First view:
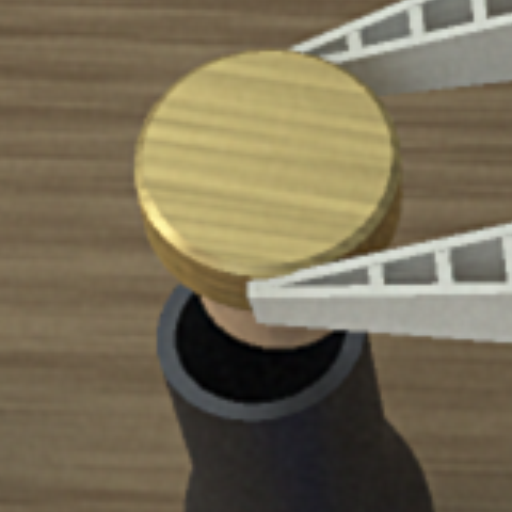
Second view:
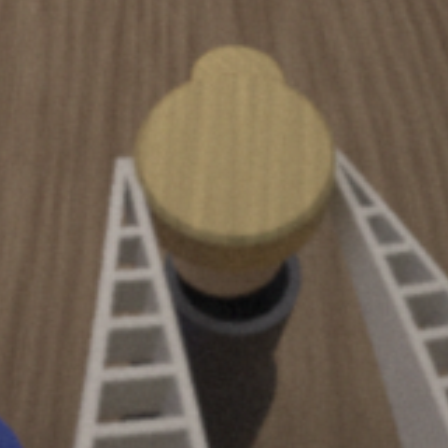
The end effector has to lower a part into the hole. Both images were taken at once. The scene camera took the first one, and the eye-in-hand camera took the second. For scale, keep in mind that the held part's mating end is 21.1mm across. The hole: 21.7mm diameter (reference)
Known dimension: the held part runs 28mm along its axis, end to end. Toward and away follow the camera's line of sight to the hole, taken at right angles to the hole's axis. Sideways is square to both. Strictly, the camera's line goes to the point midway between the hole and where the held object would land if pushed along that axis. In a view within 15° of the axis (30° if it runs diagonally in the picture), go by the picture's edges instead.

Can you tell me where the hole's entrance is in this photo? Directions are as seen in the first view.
(260, 330)
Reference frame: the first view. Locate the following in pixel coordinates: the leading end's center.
(280, 274)
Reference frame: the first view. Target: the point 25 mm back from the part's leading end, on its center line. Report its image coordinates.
(268, 167)
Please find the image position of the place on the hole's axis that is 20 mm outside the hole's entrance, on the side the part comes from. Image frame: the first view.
(237, 239)
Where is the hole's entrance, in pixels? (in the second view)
(233, 272)
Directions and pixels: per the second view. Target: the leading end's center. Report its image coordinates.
(227, 242)
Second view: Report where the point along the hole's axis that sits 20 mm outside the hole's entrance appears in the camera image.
(249, 210)
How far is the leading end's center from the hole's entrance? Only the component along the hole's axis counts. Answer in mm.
18.3 mm
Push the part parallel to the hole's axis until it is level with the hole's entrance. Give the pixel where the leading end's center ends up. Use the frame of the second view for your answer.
(214, 297)
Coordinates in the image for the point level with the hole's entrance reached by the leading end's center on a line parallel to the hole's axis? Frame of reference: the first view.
(300, 356)
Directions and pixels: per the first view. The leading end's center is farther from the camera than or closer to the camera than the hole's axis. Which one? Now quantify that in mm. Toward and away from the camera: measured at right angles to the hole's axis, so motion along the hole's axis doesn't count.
Closer, 5.2 mm
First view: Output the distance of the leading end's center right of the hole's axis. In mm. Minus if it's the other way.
+4.0
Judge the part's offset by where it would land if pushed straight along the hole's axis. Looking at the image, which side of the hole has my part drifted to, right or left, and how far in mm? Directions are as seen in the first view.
Right, 4.0 mm
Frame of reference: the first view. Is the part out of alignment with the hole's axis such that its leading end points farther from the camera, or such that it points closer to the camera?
Farther
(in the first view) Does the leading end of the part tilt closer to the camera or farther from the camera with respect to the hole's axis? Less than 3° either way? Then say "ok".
Farther
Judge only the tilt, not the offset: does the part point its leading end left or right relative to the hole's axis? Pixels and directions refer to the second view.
Right
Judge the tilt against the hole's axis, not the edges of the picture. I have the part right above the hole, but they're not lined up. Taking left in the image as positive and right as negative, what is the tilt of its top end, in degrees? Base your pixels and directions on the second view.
4°
